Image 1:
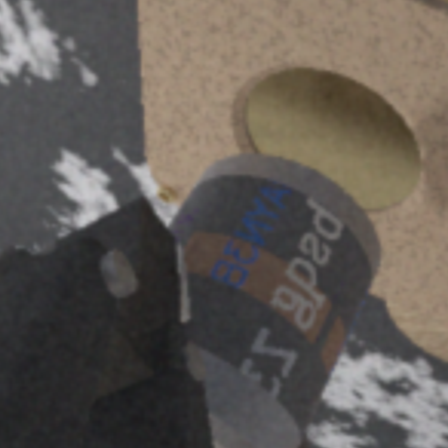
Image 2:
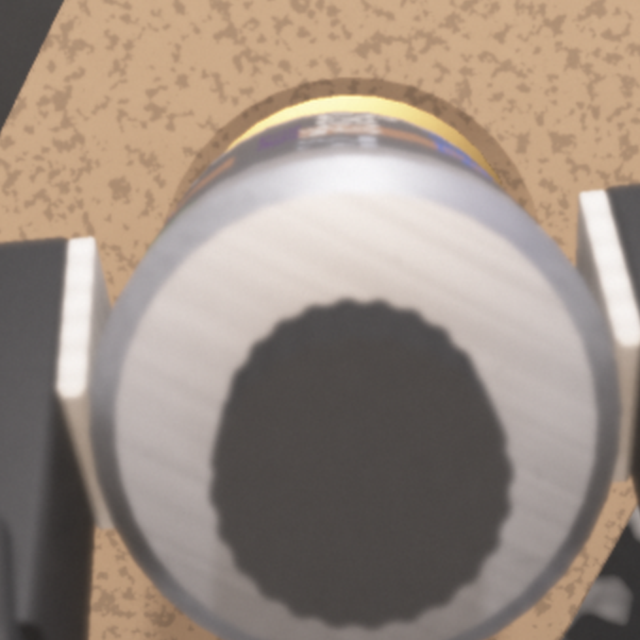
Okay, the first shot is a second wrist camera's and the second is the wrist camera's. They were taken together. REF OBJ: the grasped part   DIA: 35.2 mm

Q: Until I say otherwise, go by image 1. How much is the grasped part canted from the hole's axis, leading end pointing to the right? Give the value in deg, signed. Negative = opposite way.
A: -1

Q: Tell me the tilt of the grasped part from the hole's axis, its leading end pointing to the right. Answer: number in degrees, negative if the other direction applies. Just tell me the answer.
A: -1

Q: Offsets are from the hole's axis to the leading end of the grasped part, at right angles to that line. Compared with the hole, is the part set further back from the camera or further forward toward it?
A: Further back

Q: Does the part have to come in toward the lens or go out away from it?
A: in
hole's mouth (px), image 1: (327, 150)
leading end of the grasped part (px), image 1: (291, 220)
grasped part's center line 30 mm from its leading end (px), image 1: (216, 357)
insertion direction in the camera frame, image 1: [0.46, -0.78, 0.42]
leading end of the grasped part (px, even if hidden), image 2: (344, 297)
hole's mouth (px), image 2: (352, 271)
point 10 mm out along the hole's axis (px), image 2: (356, 288)
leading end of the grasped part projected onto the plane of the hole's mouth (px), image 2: (339, 267)
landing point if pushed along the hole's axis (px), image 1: (326, 156)

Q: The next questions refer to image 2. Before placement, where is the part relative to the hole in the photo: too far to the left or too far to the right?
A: It's too far to the left.
